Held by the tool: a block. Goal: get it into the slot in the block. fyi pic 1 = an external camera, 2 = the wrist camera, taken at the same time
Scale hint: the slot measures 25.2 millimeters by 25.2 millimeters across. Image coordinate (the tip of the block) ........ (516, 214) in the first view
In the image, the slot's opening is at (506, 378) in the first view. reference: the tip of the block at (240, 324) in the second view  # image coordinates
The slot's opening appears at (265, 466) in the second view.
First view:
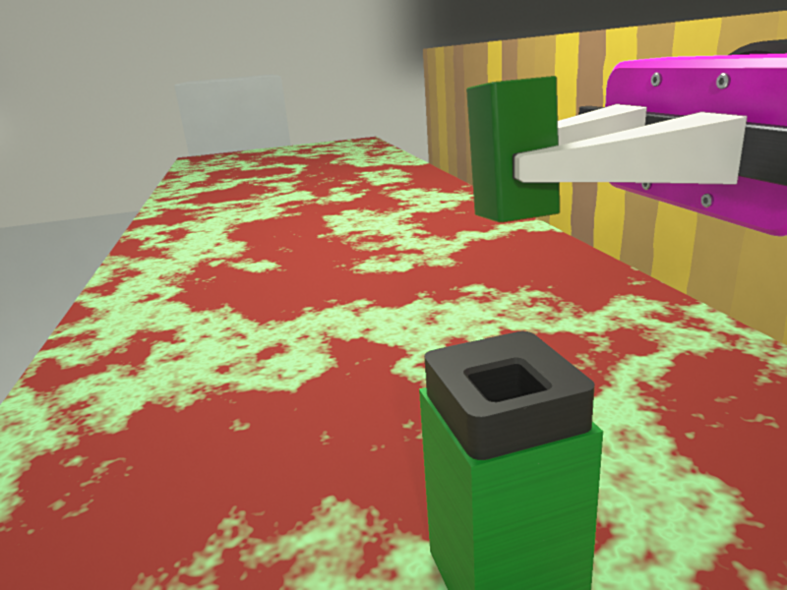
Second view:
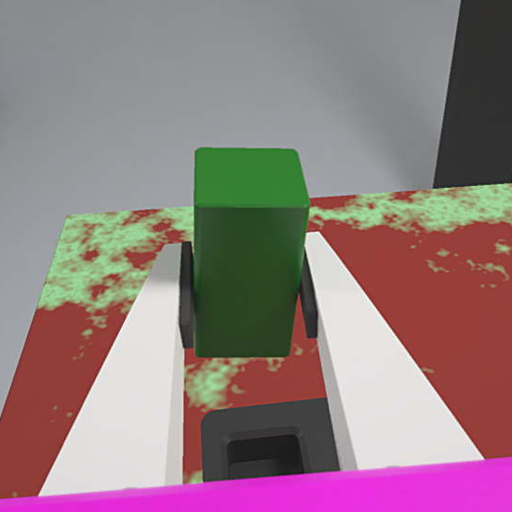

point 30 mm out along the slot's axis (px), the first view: (506, 312)
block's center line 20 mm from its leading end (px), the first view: (513, 158)
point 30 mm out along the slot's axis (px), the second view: (261, 411)
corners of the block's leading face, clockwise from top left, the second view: (196, 294), (279, 293), (288, 357), (196, 358)
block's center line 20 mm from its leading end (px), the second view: (244, 265)
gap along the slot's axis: 70.4 mm
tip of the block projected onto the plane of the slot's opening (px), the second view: (254, 473)
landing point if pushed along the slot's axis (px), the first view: (515, 382)
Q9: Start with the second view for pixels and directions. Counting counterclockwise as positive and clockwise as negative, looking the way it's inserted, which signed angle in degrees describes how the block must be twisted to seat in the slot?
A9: 2.1°
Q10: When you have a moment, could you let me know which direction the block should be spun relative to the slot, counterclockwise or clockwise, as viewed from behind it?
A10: Counterclockwise
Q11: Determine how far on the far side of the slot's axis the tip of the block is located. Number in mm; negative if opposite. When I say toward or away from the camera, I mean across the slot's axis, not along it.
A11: -2.0
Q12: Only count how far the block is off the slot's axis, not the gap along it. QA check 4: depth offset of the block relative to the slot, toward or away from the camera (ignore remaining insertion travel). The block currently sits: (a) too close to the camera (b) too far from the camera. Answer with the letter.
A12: a
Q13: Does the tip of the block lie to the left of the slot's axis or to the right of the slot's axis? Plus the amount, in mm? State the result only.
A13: 3.9 mm left
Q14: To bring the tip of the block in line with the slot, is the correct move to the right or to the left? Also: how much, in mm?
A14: 3.9 mm right
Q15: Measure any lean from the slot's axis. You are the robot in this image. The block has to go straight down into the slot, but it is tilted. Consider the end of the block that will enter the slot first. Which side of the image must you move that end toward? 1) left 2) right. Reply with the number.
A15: 2
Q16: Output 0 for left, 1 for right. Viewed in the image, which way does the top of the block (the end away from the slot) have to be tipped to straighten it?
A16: 0
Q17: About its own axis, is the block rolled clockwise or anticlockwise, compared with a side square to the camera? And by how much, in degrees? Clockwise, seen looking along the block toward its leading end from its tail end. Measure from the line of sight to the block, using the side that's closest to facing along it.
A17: 5.3° anticlockwise
